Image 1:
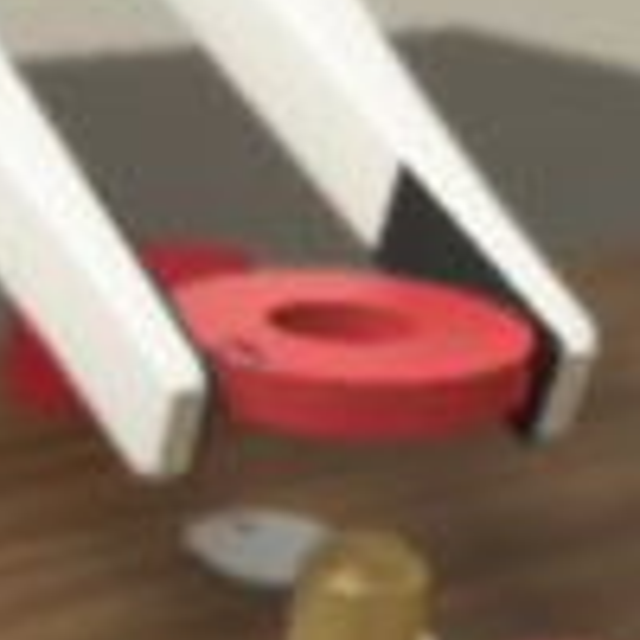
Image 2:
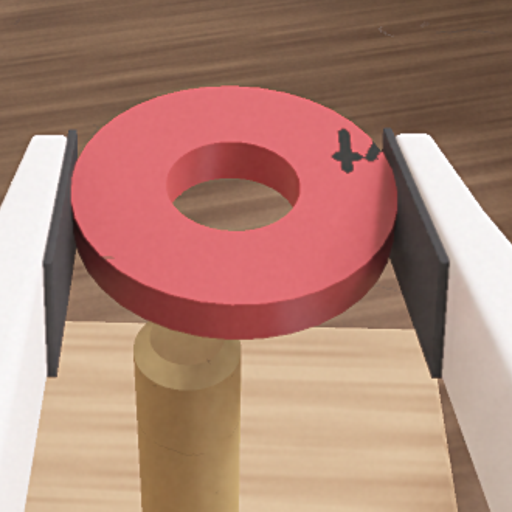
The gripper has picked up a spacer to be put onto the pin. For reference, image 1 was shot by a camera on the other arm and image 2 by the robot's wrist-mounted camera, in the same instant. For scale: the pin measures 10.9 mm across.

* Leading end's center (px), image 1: [337, 375]
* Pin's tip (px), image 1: [365, 548]
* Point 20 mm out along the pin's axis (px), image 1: [393, 322]
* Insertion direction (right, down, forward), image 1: [-0.04, 0.93, 0.35]
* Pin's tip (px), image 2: [186, 336]
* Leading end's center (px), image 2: [231, 221]
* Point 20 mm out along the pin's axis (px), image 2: [183, 183]
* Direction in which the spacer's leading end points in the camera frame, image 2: [0.02, 0.80, 0.60]
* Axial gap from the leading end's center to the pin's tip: 15.6 mm
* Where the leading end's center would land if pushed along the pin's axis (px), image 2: [230, 338]
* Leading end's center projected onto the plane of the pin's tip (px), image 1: [316, 552]

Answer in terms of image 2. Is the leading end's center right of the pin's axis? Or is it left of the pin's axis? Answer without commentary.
Right

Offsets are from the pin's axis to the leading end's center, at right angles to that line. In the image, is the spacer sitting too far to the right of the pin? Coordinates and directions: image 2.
Yes

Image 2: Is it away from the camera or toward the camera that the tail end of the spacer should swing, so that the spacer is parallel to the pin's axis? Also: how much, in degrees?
Away, 1 degree
